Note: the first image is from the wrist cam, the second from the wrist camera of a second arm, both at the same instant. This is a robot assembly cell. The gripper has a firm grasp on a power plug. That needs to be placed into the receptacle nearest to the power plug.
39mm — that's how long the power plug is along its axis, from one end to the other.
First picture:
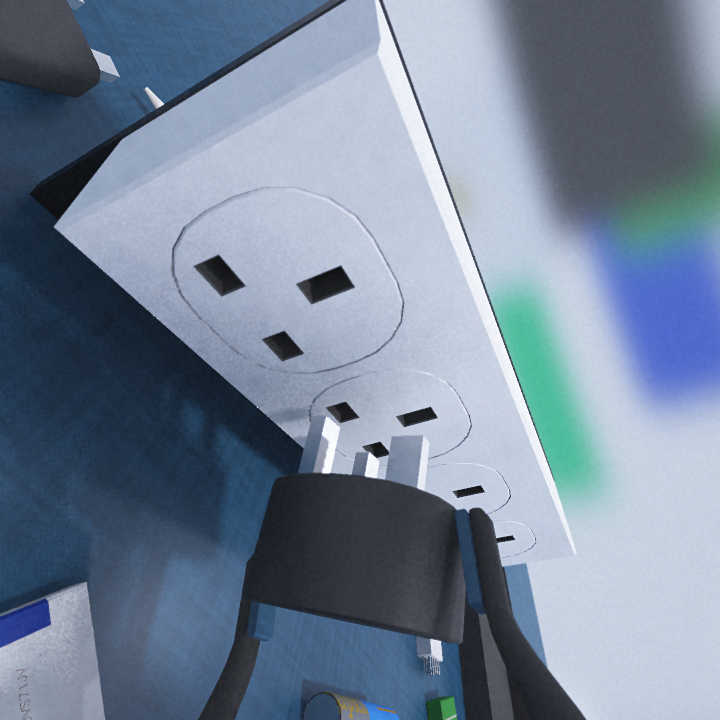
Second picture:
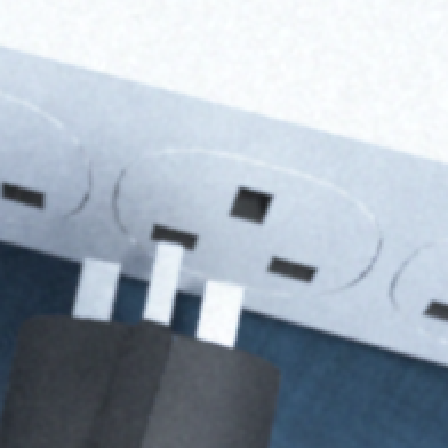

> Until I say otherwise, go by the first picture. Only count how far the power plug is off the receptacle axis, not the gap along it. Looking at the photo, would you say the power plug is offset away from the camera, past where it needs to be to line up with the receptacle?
No
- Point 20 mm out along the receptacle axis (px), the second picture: x=216, y=326
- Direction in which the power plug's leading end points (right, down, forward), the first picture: [0.18, -0.85, 0.50]
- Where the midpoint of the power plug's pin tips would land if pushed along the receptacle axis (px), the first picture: x=380, y=401
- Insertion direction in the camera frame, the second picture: [0.29, -0.86, 0.41]
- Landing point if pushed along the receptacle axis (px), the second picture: x=182, y=206
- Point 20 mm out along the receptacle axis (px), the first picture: x=396, y=492
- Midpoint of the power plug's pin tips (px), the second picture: x=166, y=259
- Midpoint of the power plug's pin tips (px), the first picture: x=382, y=438
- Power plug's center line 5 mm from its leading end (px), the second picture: x=161, y=287

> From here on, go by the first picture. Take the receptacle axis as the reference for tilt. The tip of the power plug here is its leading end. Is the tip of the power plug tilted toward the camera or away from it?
toward

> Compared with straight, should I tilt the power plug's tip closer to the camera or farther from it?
Farther from the camera.

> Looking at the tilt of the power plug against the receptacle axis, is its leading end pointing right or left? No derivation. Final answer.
Right

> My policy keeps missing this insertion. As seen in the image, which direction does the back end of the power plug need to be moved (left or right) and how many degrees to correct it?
Right, 12 degrees
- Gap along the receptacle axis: 11 mm
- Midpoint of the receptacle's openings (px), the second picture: x=242, y=227
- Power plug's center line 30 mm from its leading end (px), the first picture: x=360, y=571
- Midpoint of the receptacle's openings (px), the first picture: x=391, y=424
